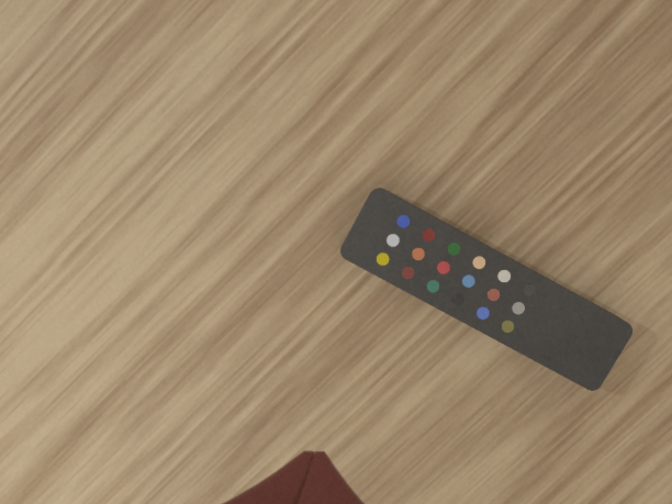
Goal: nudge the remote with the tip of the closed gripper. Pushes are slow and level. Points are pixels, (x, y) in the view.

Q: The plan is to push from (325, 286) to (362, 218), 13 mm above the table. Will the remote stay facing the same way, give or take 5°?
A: No.
